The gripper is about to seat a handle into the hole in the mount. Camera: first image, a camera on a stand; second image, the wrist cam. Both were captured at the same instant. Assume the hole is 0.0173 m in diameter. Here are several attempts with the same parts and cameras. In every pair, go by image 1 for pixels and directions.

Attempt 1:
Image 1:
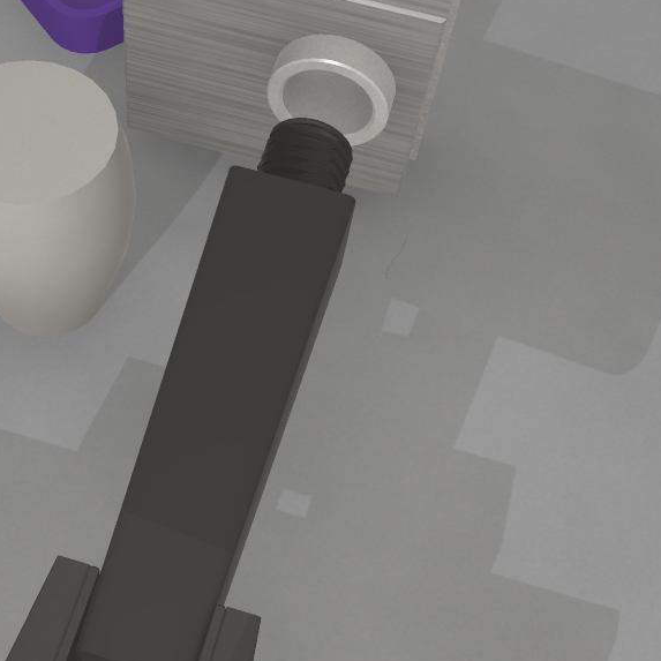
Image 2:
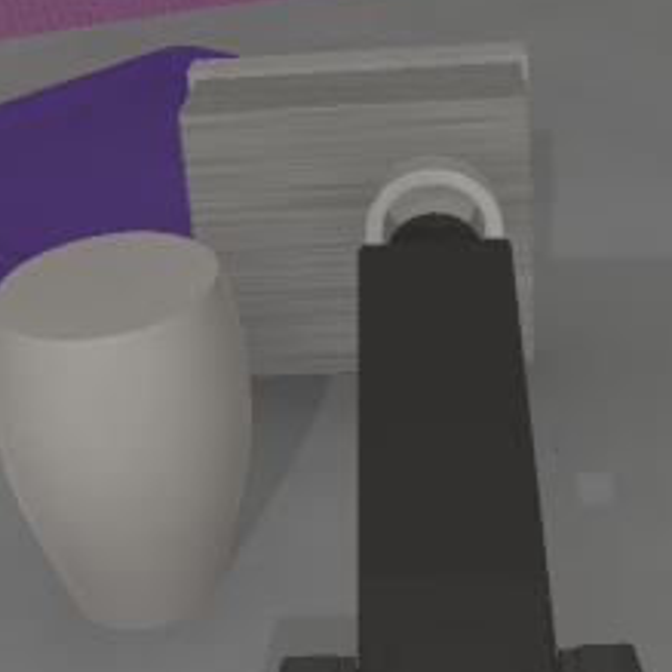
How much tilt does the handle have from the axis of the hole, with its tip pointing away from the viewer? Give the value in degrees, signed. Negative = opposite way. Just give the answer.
0

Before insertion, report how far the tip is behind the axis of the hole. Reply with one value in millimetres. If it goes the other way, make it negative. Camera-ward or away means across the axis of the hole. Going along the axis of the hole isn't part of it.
-2.1

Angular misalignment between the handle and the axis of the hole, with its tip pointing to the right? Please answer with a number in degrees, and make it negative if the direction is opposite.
0

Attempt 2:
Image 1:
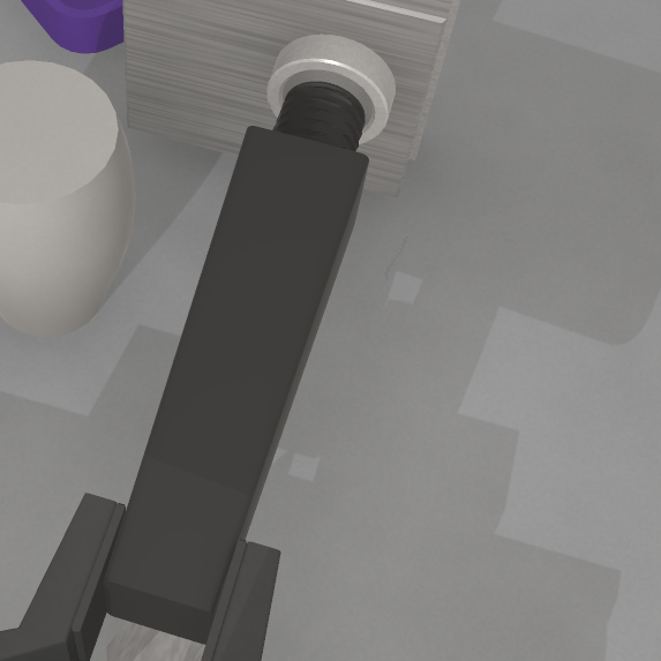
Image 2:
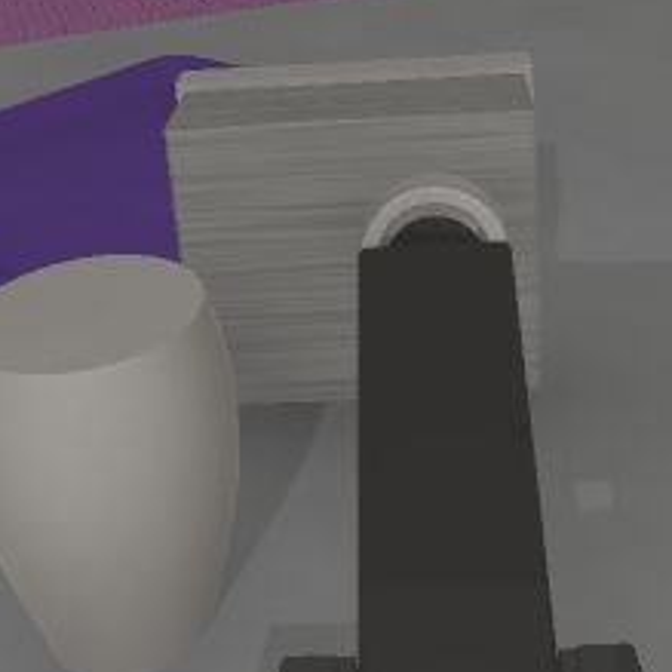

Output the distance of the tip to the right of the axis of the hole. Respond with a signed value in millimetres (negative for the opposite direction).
0.0

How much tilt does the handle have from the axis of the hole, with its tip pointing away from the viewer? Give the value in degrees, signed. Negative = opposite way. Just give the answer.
0

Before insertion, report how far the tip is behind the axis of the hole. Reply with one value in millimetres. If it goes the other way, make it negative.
0.0

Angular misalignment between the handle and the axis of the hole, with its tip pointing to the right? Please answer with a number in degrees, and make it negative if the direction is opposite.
0

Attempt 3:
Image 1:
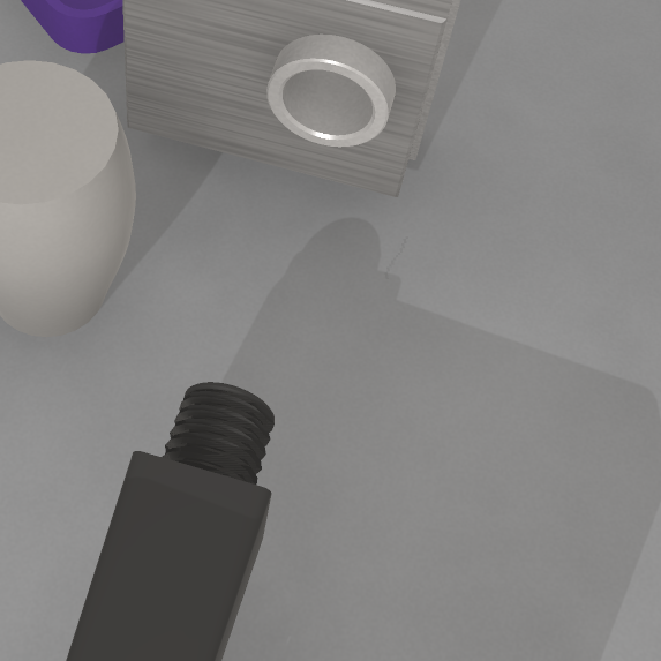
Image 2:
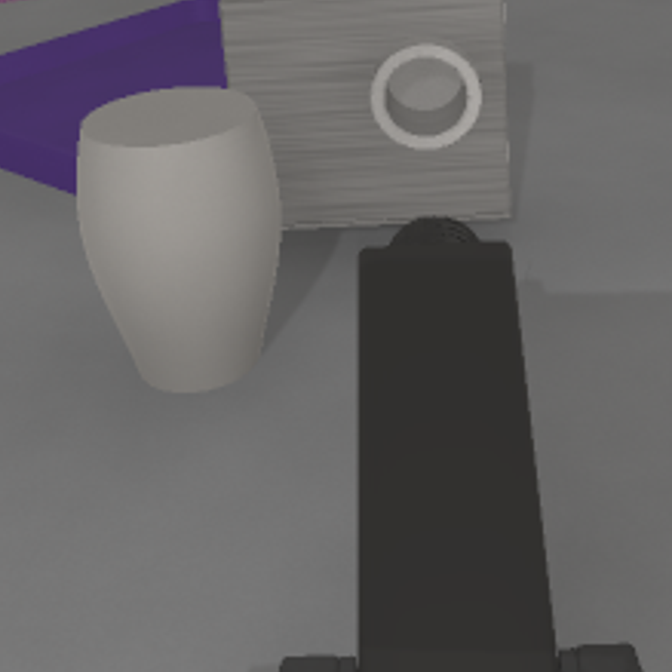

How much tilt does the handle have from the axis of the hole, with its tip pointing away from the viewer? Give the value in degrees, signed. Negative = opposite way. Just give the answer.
0

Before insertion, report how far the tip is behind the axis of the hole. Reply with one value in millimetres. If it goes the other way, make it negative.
4.7

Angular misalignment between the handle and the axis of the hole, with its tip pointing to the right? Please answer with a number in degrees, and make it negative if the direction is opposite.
0
